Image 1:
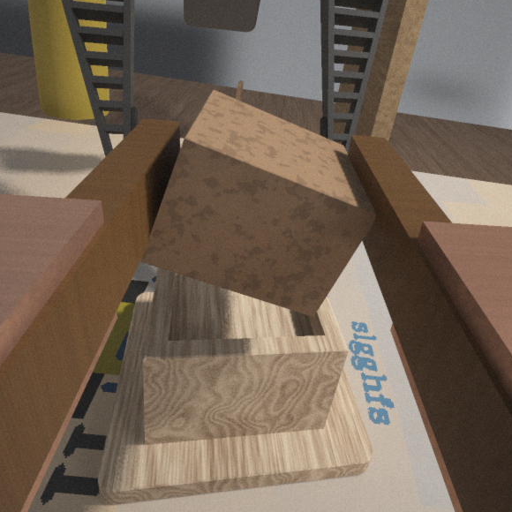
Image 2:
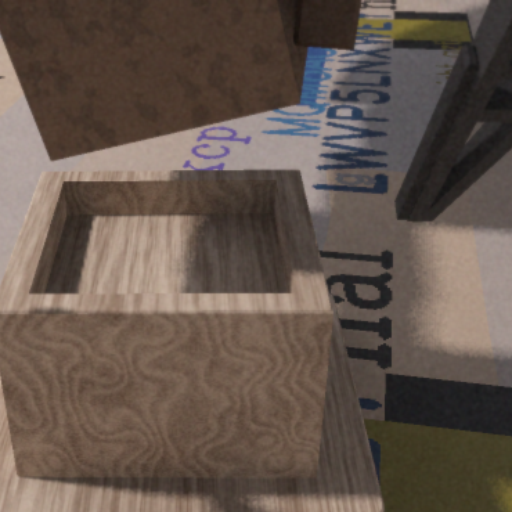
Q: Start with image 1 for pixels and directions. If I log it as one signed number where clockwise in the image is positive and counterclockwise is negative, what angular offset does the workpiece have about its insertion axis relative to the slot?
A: 8.4°
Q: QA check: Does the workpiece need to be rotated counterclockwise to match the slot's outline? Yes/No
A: Yes
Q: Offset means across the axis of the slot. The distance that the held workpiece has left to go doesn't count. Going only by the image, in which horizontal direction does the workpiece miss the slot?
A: Leftward
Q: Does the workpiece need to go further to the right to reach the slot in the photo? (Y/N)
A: Y
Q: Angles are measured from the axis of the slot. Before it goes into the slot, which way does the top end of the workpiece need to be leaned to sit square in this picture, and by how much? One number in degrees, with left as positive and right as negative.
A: 15.8°
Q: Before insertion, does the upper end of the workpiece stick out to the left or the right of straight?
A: right
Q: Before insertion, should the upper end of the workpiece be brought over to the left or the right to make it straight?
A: left
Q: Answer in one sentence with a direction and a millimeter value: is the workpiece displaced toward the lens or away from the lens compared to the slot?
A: It is displaced 10 mm toward the lens.
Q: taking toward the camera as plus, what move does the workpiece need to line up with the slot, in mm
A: -10 mm
